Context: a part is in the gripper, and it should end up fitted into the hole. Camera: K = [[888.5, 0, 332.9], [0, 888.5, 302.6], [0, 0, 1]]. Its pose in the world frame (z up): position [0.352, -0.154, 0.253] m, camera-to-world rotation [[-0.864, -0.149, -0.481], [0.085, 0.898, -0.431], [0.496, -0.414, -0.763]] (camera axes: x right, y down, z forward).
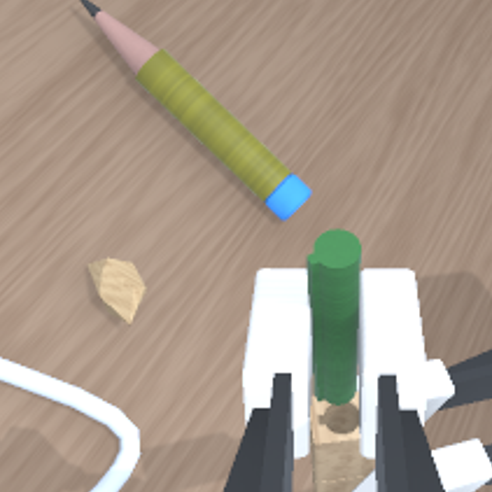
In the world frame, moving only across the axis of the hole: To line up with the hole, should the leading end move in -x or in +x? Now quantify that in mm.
-x, 0.5 mm
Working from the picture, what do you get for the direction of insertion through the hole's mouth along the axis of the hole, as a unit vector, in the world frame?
[-0.49, 0.10, -0.87]
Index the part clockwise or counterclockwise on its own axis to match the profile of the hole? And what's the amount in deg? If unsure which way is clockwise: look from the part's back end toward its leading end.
Clockwise, 19°
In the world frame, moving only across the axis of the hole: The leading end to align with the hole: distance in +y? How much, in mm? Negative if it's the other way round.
+1.4
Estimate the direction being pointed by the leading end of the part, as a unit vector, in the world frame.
[-0.49, 0.10, -0.86]
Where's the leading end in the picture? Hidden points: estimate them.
(338, 388)
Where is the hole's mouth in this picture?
(341, 416)
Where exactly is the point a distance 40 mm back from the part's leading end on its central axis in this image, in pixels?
(337, 280)
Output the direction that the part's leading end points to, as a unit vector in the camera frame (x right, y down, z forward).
[0.01, 0.52, 0.85]
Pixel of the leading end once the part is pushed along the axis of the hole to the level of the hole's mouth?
(338, 410)
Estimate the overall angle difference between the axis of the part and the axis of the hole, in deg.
0°
